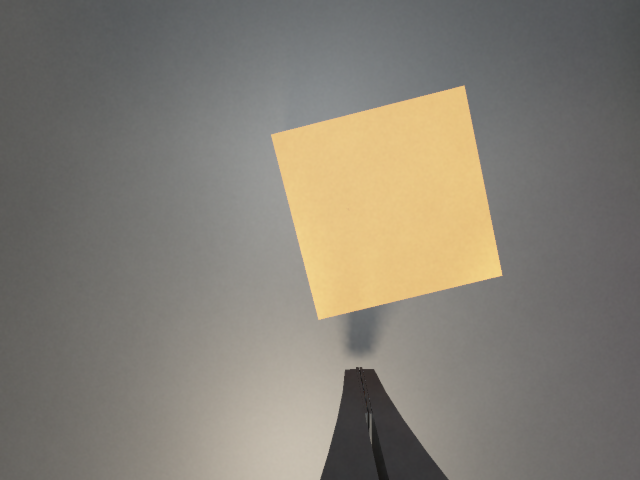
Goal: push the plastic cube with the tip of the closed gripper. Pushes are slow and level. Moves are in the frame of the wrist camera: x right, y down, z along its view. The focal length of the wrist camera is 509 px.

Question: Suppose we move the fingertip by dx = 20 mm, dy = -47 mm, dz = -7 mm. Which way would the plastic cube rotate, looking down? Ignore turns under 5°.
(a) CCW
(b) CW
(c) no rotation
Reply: a
